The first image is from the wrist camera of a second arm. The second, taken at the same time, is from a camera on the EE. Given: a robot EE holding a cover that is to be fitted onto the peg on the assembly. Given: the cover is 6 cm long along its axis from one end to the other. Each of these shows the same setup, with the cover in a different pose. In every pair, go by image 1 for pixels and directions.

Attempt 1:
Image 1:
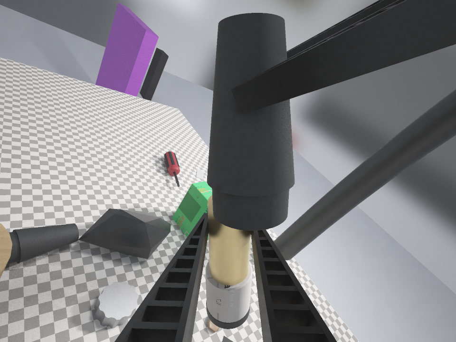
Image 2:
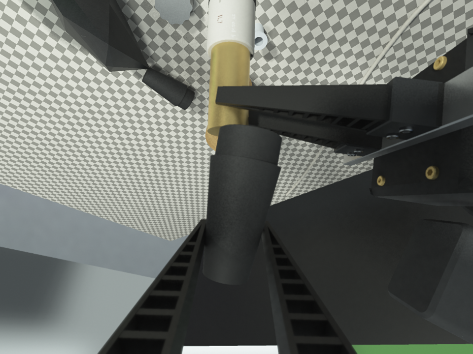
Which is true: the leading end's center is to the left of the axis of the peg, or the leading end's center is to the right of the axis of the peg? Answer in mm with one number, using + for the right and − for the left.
7.7
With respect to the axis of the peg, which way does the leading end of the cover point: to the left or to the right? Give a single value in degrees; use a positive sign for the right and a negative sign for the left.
3
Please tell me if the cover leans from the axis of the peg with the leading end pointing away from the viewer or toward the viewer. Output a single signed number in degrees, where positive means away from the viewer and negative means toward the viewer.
-8
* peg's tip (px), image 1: (230, 201)
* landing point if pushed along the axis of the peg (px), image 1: (249, 217)

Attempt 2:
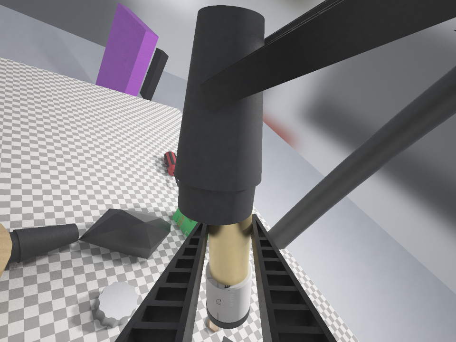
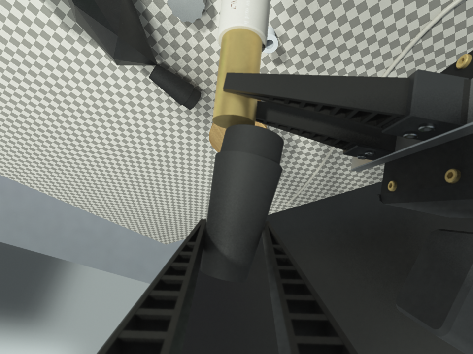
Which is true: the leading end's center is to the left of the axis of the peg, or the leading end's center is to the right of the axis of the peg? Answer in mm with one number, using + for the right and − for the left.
-5.7
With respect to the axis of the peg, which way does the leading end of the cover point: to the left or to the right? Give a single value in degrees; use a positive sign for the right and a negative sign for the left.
-5
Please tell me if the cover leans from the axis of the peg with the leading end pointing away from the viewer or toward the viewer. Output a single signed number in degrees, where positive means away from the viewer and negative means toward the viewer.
-7
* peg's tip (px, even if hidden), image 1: (230, 201)
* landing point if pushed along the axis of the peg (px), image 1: (215, 215)
